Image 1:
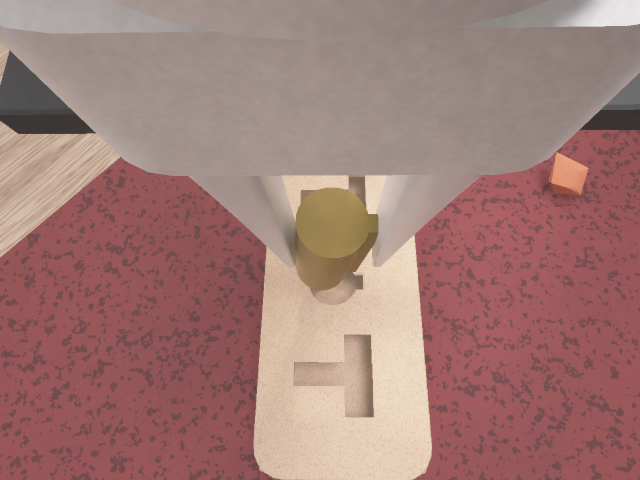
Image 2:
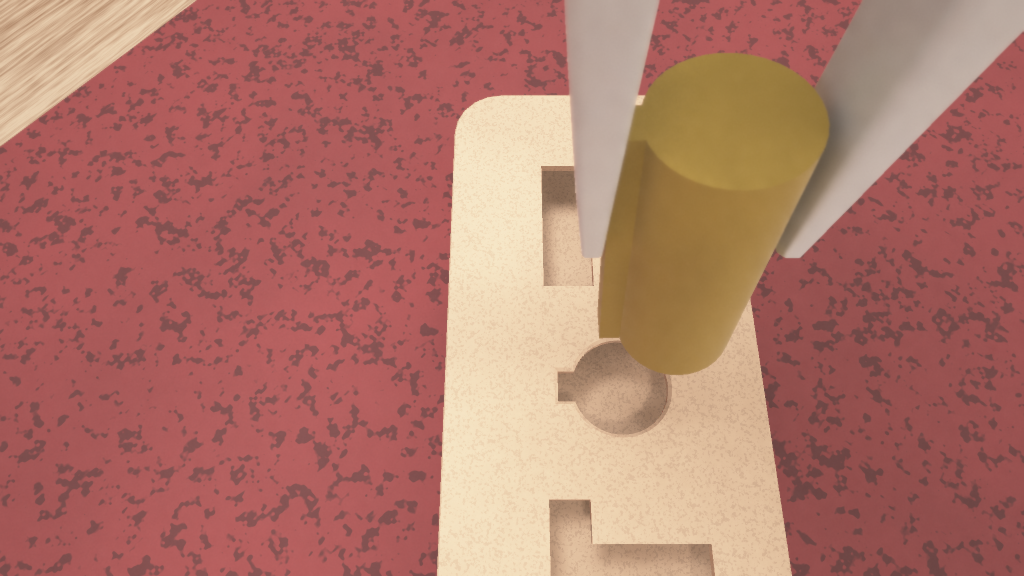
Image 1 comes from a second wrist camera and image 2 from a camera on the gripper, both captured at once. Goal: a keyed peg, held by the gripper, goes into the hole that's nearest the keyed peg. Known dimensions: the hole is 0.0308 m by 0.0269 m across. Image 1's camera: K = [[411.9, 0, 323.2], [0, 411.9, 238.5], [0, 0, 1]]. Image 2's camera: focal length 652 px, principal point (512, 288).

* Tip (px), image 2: (672, 322)
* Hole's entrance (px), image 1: (333, 281)
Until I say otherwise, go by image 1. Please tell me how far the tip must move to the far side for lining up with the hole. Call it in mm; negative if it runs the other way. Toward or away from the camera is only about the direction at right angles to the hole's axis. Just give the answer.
+4
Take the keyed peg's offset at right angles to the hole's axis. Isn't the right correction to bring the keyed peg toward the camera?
No
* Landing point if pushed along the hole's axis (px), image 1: (323, 288)
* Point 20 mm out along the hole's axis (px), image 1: (333, 270)
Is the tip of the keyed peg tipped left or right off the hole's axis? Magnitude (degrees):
5 degrees left
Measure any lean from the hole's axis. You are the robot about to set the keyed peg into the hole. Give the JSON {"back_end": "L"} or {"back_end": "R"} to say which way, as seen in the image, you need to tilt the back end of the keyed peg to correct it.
{"back_end": "L"}
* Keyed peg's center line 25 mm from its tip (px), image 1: (325, 251)
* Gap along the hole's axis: 41 mm
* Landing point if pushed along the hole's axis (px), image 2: (639, 371)
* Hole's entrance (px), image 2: (620, 385)
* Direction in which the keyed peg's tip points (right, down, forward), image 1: [-0.06, 0.28, 0.96]
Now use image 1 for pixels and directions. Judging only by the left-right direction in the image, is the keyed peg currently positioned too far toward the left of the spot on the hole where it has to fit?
Yes
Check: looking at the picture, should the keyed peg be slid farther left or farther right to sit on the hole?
Farther right
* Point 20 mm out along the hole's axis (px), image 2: (632, 365)
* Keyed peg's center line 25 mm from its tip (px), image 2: (689, 265)
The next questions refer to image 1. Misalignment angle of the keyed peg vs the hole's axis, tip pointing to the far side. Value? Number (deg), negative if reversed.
+7
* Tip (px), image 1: (321, 264)
